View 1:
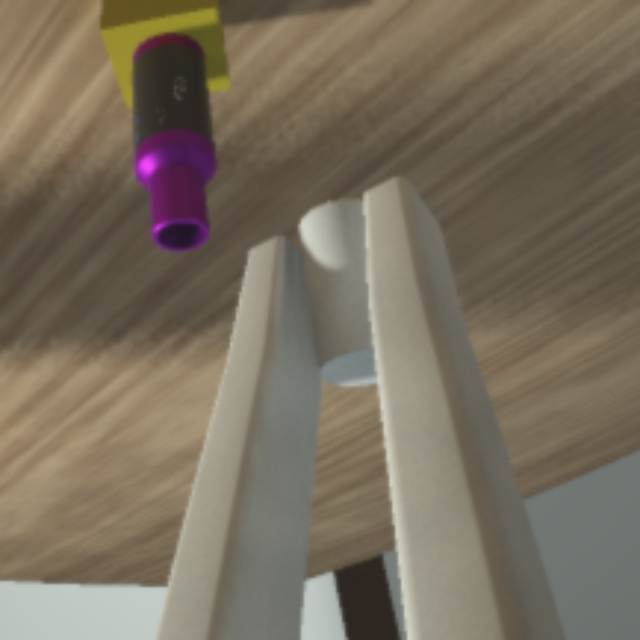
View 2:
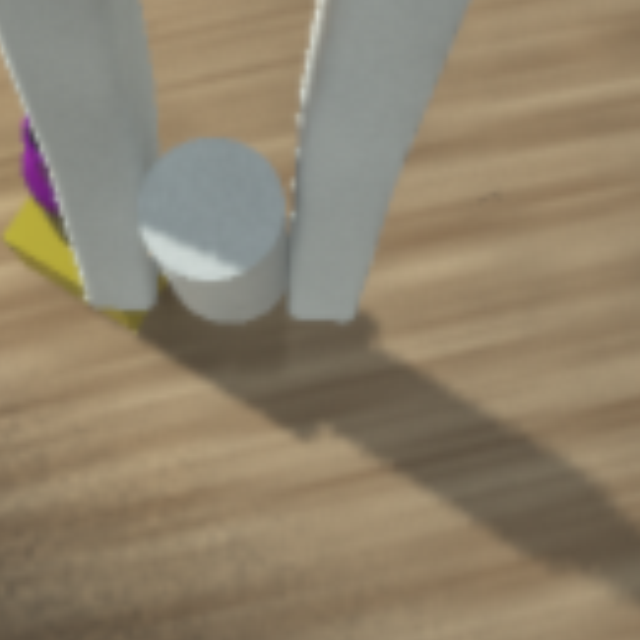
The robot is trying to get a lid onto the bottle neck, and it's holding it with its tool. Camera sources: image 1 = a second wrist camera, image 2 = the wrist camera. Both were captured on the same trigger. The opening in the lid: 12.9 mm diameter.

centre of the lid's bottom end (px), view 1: (341, 222)
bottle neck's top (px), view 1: (181, 236)
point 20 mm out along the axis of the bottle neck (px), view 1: (190, 329)
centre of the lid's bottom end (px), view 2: (230, 263)
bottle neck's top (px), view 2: (59, 128)
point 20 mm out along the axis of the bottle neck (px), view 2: (36, 80)
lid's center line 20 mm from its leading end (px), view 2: (218, 229)
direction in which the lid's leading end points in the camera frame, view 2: [0.08, 0.08, 0.99]
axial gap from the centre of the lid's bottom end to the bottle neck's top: 0.6 mm
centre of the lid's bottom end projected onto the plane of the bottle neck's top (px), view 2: (230, 264)
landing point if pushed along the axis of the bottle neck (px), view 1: (340, 220)
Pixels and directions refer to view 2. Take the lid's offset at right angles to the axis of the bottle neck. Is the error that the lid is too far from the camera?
No
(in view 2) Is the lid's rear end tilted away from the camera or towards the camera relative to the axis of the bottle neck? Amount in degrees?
1 degree away
